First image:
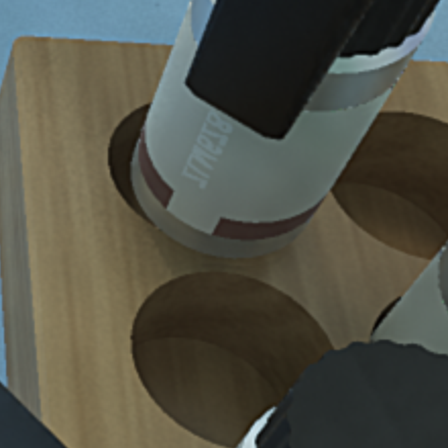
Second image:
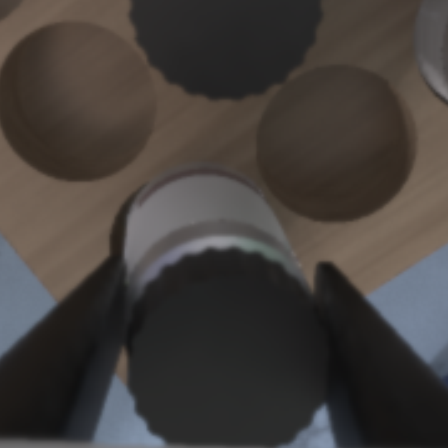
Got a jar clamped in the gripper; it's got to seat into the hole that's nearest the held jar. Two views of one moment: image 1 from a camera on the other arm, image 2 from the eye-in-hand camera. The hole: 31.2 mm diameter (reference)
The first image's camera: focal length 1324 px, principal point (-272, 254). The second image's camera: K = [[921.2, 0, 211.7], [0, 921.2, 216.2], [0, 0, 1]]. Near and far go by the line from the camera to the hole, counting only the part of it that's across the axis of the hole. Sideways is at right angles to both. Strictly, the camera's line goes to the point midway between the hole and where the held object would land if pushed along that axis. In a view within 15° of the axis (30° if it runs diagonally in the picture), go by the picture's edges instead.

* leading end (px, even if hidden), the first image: (219, 186)
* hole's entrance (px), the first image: (202, 169)
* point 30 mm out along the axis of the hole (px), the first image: (266, 42)
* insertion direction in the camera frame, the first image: [-0.02, 0.57, 0.82]
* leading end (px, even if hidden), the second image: (199, 231)
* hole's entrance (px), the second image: (186, 248)
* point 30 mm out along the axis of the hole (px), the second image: (177, 304)
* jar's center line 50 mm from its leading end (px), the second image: (222, 334)
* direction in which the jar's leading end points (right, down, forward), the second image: [-0.08, -0.29, 0.95]
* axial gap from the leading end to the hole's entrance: 1.4 mm
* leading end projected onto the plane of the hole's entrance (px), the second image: (200, 229)
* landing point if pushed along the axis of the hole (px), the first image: (216, 192)
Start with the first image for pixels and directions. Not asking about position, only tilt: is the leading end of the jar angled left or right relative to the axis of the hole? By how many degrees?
right, 1°
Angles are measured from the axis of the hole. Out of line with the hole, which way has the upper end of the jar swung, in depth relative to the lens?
Toward the lens
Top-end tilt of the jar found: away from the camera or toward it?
The top end is tilted 6° toward the camera.
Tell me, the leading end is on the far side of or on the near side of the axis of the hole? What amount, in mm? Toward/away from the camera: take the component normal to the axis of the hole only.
near side, 3.3 mm
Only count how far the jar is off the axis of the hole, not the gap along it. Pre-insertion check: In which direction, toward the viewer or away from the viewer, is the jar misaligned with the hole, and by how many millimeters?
Toward the viewer, 3.3 mm
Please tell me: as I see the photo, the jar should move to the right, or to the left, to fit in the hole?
To the left
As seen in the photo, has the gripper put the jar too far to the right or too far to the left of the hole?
It has put it too far to the right.
